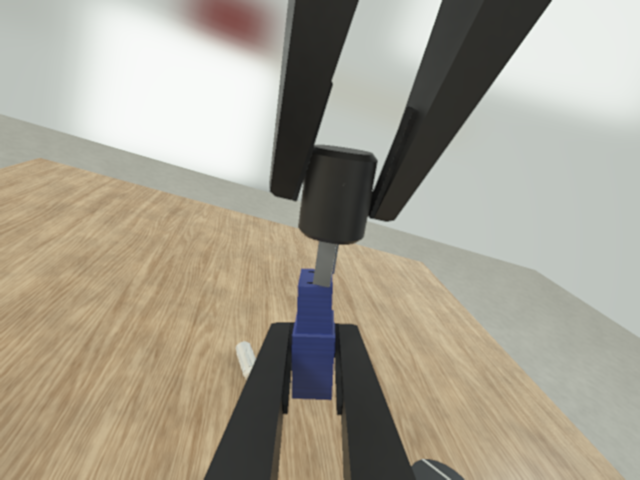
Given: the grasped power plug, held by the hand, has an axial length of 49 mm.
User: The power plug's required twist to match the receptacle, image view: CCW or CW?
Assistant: CCW
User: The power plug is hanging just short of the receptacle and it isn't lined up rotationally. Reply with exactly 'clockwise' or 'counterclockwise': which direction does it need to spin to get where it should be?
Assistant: counterclockwise
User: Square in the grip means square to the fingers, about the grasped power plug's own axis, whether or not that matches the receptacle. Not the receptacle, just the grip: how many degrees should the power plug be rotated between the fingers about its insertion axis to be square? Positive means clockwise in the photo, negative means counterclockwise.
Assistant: -22°
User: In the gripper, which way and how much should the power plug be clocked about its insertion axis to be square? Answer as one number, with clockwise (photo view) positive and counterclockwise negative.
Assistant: -22°
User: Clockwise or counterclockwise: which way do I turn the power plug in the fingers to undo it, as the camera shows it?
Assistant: counterclockwise
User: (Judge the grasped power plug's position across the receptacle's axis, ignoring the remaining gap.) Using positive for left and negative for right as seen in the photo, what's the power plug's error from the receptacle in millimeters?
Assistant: -3.2 mm
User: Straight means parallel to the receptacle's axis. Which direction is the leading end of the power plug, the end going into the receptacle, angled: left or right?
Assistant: left
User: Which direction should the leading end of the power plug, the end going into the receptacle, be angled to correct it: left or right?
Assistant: right
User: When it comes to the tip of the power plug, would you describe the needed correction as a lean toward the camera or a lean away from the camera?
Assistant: Toward
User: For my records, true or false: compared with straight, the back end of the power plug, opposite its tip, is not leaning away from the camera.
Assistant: True
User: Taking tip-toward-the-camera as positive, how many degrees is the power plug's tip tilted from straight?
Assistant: -5 degrees
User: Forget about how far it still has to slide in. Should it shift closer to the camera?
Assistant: No
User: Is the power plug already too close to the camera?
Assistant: Yes
